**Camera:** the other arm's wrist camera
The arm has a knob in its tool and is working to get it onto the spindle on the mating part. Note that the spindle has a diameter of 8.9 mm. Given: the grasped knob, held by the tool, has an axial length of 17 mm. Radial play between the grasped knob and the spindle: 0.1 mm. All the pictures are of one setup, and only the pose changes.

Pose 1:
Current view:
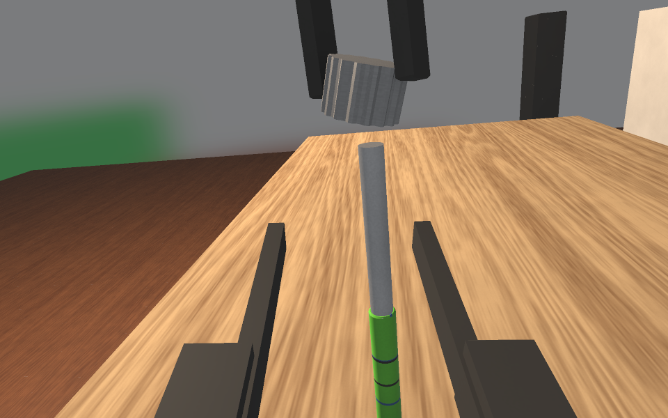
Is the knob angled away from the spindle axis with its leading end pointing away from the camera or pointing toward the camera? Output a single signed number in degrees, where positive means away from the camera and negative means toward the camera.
4
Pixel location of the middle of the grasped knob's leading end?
(359, 115)
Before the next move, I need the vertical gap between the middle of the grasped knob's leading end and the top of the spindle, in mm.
11 mm

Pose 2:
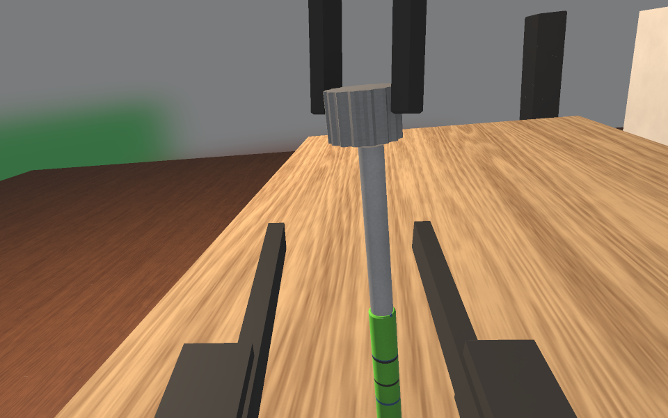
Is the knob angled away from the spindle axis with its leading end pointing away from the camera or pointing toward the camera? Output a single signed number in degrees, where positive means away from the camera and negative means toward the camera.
0
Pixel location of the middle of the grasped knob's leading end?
(365, 139)
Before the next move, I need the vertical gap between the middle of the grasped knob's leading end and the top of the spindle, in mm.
2 mm

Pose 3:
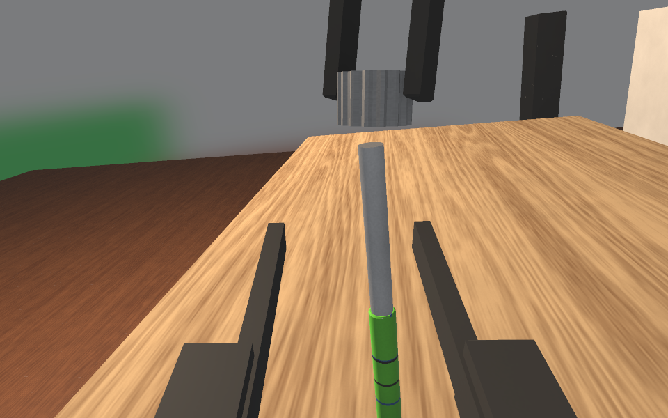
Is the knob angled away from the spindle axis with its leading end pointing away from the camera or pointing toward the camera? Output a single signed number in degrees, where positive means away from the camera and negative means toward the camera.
-6
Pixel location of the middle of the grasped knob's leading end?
(374, 124)
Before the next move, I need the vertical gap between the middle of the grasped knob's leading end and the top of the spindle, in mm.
6 mm

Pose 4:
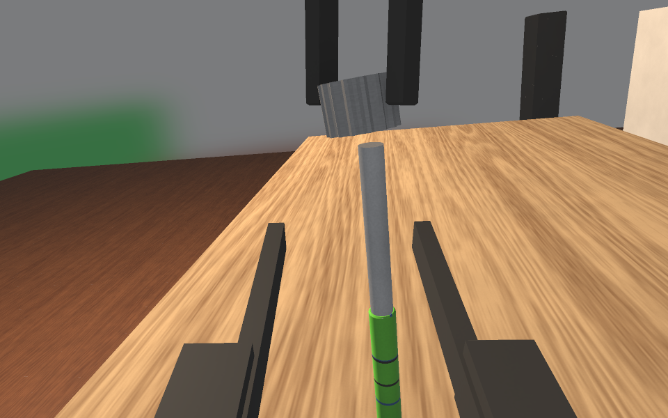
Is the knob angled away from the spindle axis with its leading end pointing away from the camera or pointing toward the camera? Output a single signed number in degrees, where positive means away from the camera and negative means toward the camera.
-5
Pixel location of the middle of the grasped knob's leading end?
(363, 130)
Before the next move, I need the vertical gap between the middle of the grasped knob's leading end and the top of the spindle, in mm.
5 mm

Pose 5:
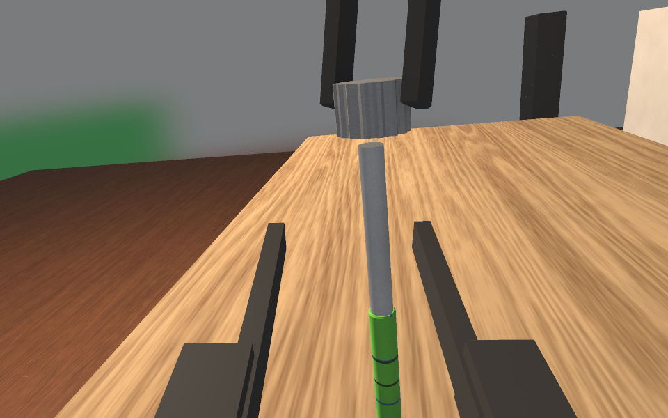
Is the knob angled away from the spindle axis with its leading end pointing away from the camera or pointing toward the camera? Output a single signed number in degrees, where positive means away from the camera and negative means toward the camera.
-1
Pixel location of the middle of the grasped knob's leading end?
(373, 132)
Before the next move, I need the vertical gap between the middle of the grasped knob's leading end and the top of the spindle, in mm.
4 mm

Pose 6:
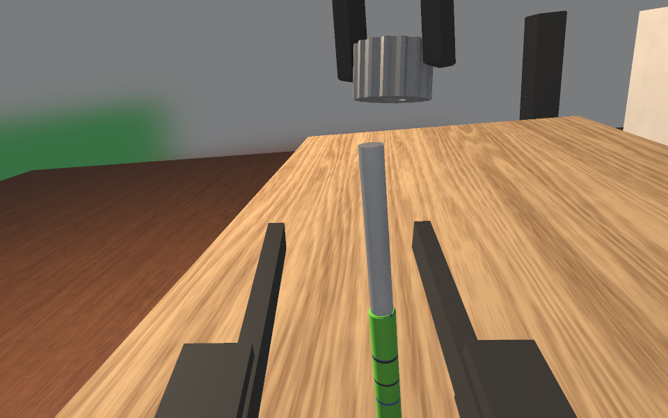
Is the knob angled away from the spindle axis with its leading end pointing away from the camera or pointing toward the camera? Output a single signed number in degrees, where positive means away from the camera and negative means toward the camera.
-11
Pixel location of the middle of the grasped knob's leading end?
(391, 99)
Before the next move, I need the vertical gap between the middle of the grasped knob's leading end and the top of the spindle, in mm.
14 mm
